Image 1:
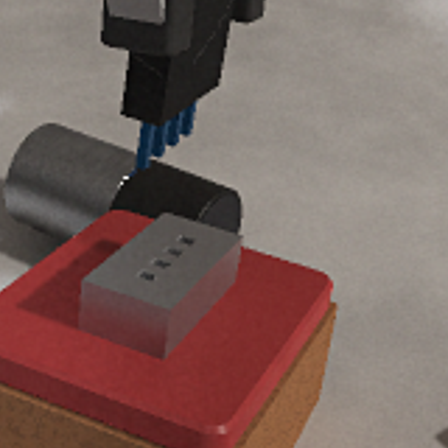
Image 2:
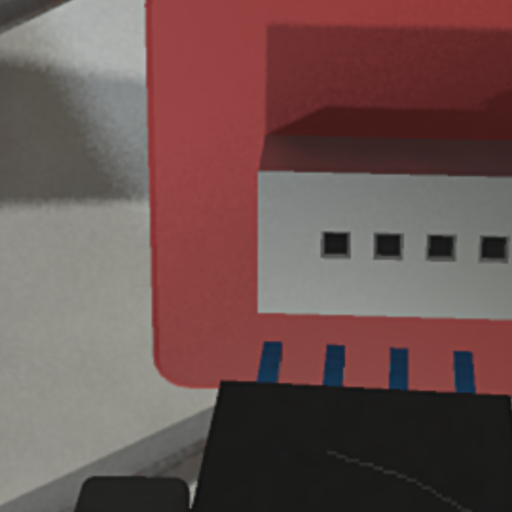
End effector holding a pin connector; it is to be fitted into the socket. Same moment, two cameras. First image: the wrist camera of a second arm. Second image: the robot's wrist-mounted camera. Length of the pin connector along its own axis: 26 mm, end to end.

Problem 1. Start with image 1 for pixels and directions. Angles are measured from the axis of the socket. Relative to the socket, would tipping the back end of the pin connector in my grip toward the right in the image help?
No
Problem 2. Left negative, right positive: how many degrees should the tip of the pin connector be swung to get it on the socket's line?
2°
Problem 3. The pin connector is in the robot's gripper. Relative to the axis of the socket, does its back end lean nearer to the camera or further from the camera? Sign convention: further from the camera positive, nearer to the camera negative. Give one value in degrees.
-3
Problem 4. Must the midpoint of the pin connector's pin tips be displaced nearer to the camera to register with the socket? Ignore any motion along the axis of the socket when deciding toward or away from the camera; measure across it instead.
no
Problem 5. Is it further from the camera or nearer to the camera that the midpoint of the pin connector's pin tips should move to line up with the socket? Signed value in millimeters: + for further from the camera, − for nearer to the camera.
4.2
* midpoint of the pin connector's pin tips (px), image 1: x=164, y=149
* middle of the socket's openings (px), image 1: x=167, y=256
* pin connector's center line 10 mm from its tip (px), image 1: x=174, y=88
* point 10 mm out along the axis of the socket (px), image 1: x=174, y=200
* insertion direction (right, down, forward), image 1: [-0.09, 0.84, 0.53]
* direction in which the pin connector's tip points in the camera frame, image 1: [-0.12, 0.80, 0.58]
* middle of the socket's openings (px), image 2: x=414, y=247
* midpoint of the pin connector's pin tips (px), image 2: x=367, y=354
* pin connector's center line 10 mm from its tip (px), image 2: x=363, y=437
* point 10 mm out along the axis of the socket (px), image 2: x=420, y=300
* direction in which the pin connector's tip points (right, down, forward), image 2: [0.07, -0.30, 0.95]
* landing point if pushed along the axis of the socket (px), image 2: x=365, y=238
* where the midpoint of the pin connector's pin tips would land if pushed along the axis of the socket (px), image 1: x=150, y=266
